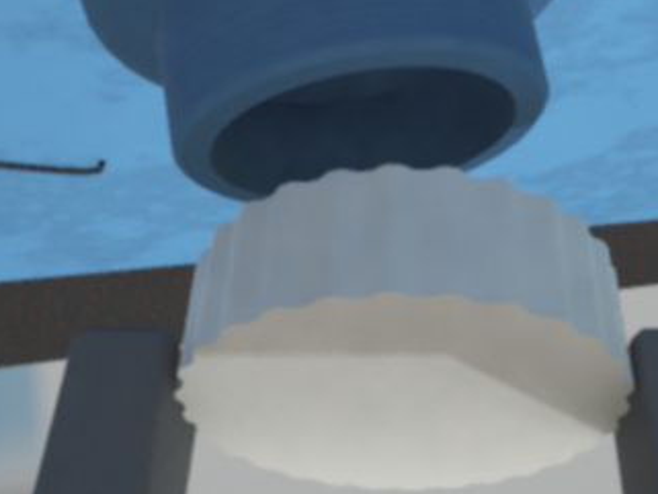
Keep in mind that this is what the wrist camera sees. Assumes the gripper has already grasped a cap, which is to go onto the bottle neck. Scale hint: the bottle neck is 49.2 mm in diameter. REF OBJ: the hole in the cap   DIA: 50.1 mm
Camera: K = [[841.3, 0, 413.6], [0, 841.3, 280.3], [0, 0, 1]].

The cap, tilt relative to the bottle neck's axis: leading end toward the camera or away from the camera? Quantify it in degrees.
Away, 21°

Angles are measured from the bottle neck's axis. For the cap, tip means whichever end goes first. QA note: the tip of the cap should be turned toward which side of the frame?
Left

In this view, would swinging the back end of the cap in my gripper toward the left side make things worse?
Yes

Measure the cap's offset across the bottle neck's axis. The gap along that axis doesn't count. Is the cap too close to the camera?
No.

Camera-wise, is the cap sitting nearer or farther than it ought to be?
farther

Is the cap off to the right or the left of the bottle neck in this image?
The right

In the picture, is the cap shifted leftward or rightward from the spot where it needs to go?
It's shifted rightward.
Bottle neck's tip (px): [365, 143]
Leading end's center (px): [405, 302]
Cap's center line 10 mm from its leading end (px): [405, 369]
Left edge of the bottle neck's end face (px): [188, 176]
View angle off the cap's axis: 58°
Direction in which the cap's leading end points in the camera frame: [0.00, -0.83, 0.55]
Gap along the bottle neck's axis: 20.7 mm
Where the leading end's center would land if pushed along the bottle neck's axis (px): [378, 158]
